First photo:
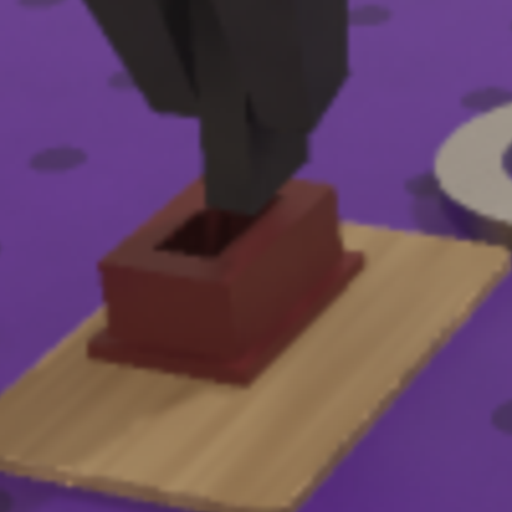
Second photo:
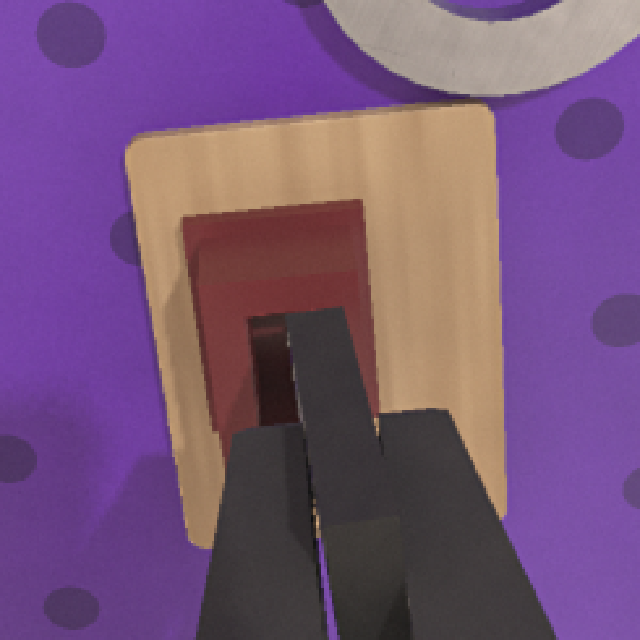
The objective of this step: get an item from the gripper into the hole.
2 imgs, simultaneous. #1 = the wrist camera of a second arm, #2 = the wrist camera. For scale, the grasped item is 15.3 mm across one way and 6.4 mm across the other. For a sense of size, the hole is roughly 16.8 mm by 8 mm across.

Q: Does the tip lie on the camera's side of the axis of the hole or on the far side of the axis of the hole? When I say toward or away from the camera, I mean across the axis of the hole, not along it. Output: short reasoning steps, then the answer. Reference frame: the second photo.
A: The second photo: tip at (321, 368), hole at (288, 376)
The first photo: tip at (259, 182), hole at (219, 221)
Let g be the gap along the axis, d the offset away from the second photo's camera, and s the offset to the right in the second photo
s ≈ 3.8 mm
In the second photo it looks -0.7 mm out along the axis: 0.6 g + 0.8 d - 0.02 s = -0.7
In the first photo it looks 4.1 mm out along the axis: 0.89 g - 0.38 d - 0.25 s = 4.1
Solving: g = 4.0 mm, d = -3.8 mm
=> Camera's side

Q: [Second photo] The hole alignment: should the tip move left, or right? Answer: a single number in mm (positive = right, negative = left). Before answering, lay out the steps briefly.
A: Tip at (321, 368), hole at (288, 376)
Gap along the axis ≈ 4.1 mm
Pushed straight in, it lands at (319, 346)
Its miss has a component of 33.3 px right
Scale that way ≈ 8.7 px/mm
Offset = 33.3 / 8.7 = 3.8 mm
=> -3.8

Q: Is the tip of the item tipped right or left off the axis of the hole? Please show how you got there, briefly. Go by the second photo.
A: Tip at (321, 368)
30 mm back along its center line: (366, 576)
If it were straight, that would be at (347, 579)
The difference has a component of 19.5 px right
At about 11.56 px/mm, that's 19.5 / 11.56 = 1.7 mm
Its rear end leans asin(1.7 / 30) = 3° that way, so its tip points left
=> Left
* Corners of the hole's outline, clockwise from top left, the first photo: (155, 248), (225, 187), (281, 196), (213, 258)
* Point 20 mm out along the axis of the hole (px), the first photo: (199, 72)
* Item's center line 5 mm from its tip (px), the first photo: (256, 146)
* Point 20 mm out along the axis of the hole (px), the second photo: (298, 500)
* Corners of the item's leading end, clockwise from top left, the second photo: (284, 314), (343, 305), (357, 419), (301, 427)
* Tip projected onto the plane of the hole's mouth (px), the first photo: (262, 212)
